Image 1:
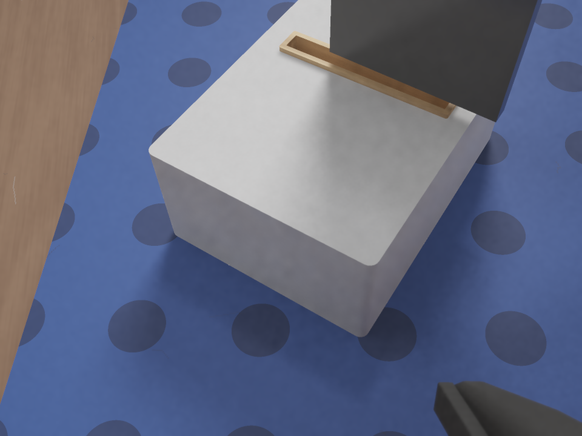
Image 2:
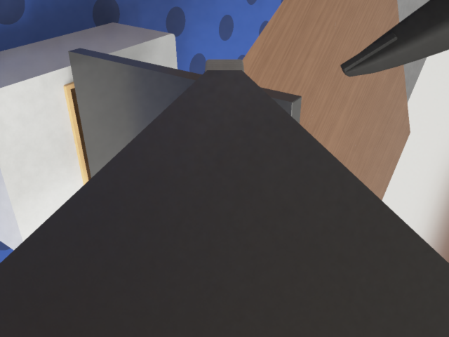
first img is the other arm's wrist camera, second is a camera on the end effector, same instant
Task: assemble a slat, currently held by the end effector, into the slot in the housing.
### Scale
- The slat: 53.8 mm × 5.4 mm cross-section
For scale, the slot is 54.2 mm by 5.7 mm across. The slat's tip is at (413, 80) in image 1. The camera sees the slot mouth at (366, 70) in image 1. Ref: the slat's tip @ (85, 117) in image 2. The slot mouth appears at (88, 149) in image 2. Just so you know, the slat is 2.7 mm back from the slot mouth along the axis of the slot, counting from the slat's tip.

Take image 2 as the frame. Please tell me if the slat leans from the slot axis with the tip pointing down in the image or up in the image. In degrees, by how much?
down, 1°

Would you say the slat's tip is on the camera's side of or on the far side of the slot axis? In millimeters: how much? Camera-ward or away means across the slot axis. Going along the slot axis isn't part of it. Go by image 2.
camera's side, 9.8 mm

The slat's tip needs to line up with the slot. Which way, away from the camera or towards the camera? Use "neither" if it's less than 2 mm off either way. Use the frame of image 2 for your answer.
away
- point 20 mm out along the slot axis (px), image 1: (371, 14)
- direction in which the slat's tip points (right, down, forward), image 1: [0.03, 0.57, 0.82]
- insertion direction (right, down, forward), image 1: [0.03, 0.58, 0.81]
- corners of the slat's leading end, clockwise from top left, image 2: (67, 51), (79, 47), (101, 173), (91, 179)
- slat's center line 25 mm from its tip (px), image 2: (130, 132)
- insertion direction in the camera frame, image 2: [-0.81, -0.29, 0.51]
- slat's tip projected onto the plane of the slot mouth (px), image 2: (81, 116)
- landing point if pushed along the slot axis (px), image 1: (411, 87)
